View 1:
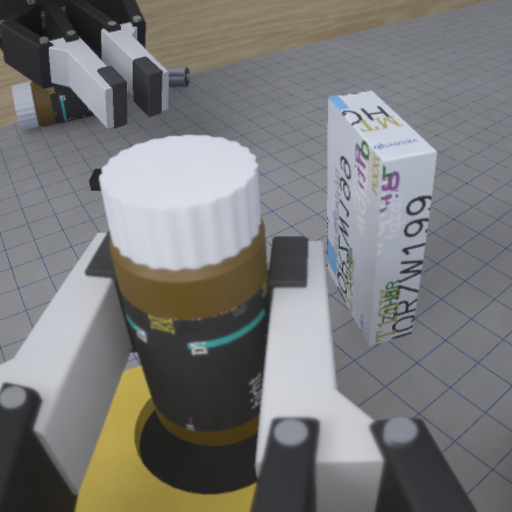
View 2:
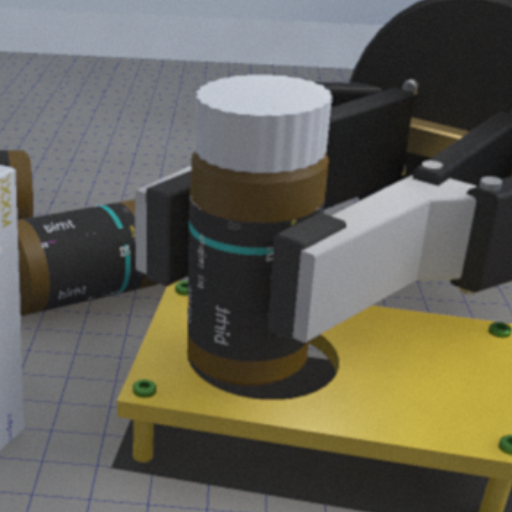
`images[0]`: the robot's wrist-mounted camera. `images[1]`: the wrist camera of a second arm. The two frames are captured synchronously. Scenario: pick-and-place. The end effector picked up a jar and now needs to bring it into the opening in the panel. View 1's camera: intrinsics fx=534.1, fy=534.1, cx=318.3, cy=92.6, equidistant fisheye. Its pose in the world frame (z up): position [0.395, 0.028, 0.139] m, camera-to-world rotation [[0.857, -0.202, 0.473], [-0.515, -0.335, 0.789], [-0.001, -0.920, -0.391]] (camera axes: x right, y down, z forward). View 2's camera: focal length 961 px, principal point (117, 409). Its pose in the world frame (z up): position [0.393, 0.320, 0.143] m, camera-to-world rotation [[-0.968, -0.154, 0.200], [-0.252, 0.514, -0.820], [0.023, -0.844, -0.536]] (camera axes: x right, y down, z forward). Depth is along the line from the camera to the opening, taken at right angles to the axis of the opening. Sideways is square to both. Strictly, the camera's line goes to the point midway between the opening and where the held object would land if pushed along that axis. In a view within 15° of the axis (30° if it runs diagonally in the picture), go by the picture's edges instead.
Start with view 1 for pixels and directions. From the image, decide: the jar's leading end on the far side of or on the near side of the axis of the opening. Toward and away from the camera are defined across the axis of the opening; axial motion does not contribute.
Far side

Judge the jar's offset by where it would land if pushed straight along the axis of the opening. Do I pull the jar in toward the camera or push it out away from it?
Pull it in toward the camera, 6.0 mm.

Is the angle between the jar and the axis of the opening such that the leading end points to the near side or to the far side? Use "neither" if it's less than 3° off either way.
neither

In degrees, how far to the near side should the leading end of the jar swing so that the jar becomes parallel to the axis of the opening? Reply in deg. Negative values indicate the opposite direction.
1.4

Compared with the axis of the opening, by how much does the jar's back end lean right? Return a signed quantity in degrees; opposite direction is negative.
2.2
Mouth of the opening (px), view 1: (213, 427)
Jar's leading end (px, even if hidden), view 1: (216, 401)
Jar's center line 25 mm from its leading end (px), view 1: (202, 332)
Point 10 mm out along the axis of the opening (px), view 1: (205, 402)
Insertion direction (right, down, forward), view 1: [0.04, 0.95, 0.32]
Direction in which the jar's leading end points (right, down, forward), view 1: [0.00, 0.94, 0.33]
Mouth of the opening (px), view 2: (262, 355)
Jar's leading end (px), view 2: (246, 357)
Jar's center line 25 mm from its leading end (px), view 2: (252, 267)
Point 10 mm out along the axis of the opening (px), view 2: (266, 322)
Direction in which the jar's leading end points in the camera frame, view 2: [0.02, 0.82, 0.57]
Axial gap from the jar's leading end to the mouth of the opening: 2.4 mm
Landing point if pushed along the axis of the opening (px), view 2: (245, 364)
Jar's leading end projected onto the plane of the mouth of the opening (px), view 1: (217, 407)

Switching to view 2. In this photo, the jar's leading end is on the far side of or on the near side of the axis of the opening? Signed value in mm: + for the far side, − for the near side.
-5.1

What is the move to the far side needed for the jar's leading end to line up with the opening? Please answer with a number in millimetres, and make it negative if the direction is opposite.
5.1
